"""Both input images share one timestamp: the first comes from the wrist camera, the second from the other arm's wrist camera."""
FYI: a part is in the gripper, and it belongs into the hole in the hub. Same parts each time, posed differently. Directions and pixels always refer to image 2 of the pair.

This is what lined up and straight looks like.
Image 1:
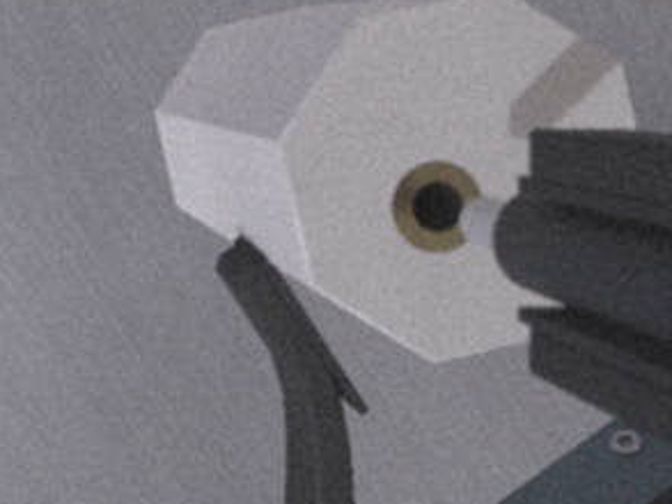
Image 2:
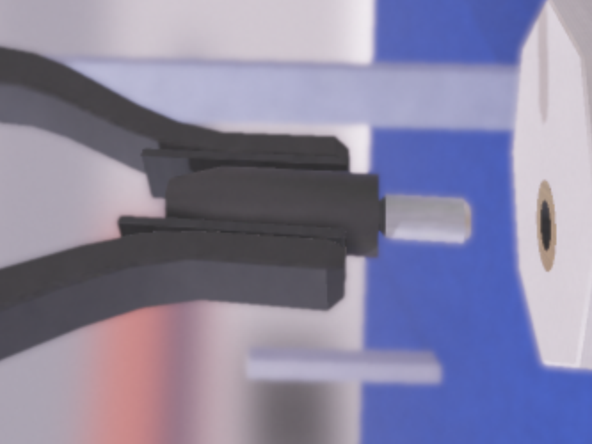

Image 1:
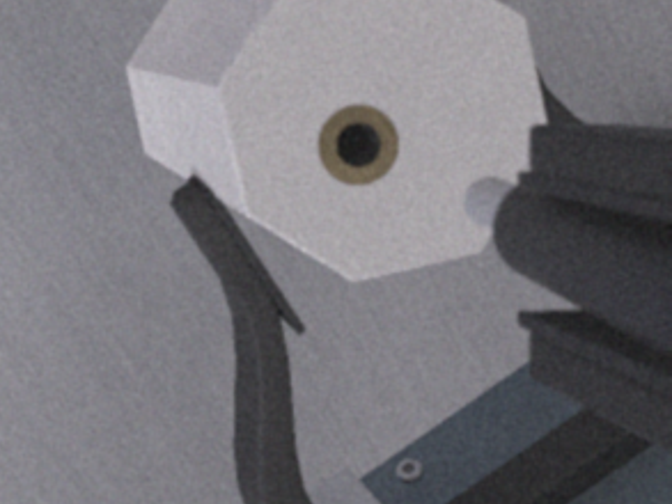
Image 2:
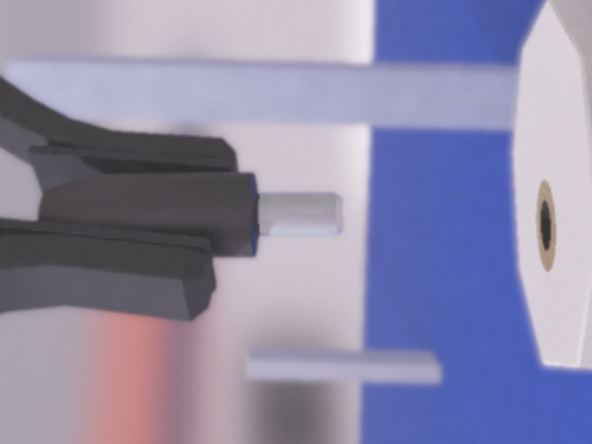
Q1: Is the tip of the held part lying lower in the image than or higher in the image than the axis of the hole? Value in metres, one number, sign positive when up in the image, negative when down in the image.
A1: -0.0001

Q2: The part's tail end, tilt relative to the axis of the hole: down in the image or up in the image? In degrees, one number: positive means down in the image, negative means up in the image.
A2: 3.6

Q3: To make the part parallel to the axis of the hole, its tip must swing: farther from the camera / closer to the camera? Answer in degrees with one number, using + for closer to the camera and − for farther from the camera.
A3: 1.8

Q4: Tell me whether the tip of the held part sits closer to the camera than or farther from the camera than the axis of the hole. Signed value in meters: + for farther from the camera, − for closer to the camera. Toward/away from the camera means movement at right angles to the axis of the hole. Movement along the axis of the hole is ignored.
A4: -0.0042

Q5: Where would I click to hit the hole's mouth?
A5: [545, 225]

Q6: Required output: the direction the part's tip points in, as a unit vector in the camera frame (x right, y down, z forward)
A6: [0.98, -0.04, -0.17]

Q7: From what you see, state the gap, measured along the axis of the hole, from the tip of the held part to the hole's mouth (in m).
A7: 0.0242

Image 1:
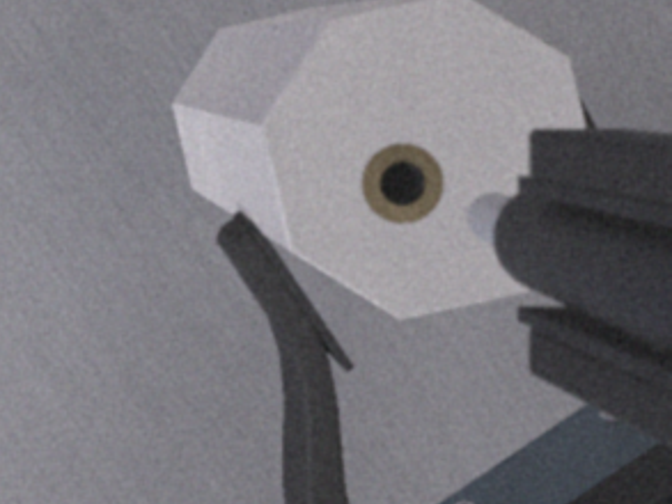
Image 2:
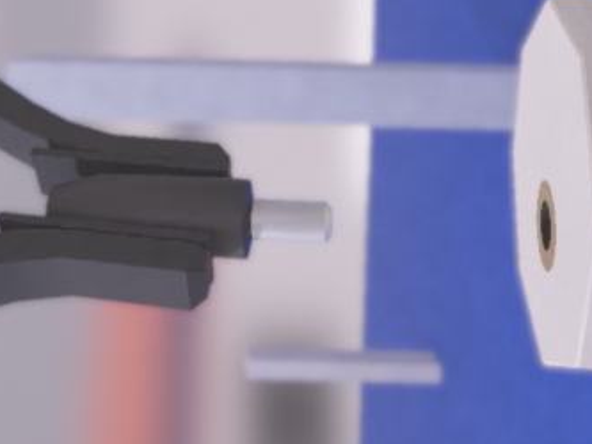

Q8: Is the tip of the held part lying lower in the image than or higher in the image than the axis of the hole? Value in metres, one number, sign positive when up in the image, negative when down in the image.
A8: -0.0013

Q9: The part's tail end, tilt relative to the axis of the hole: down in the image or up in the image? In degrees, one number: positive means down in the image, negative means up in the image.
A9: 0.8

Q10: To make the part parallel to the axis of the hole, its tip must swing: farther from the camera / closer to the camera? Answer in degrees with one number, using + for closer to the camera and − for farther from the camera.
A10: 0.7

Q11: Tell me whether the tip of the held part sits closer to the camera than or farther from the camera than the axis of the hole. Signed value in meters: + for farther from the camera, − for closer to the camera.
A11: 0.0014

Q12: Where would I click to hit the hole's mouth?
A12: [545, 225]

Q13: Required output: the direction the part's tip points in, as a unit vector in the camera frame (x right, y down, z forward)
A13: [0.98, 0.00, -0.20]

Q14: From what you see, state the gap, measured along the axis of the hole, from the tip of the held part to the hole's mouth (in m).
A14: 0.0259

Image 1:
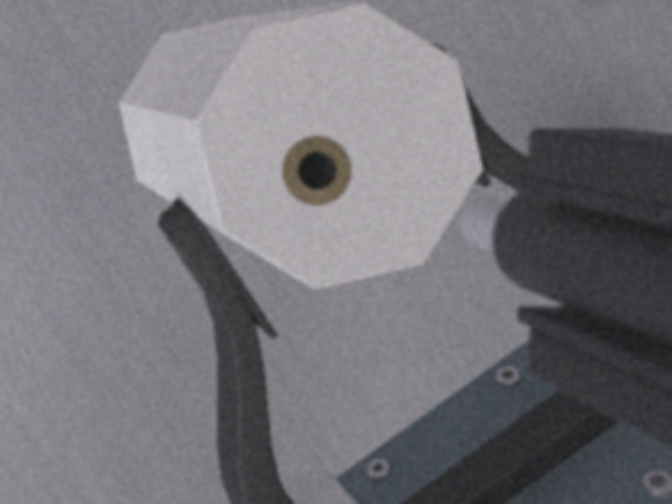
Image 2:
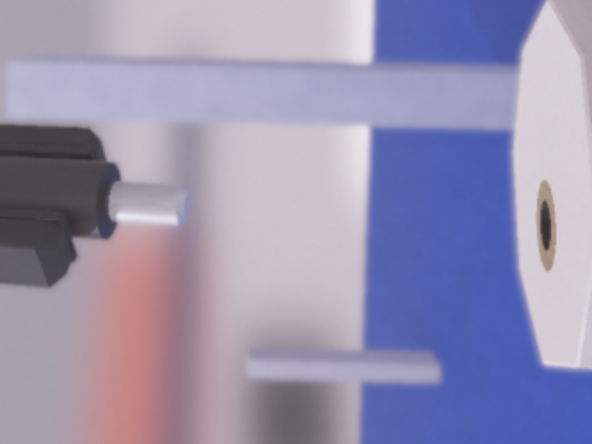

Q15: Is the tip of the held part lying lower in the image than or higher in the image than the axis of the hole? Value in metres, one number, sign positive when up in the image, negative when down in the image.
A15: -0.0002

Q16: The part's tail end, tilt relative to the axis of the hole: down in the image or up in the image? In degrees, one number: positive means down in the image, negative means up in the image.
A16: -0.2

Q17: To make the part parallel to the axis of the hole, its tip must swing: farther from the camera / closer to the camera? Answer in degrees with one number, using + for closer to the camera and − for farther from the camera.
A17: 0.4

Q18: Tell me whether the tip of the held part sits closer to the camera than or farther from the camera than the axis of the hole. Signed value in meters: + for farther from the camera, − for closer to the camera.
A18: 0.0002

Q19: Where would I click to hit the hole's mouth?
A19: [545, 225]

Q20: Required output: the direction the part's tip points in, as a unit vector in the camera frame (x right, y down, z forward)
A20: [0.98, 0.02, -0.21]

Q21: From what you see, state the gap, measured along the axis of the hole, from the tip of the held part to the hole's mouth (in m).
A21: 0.0452
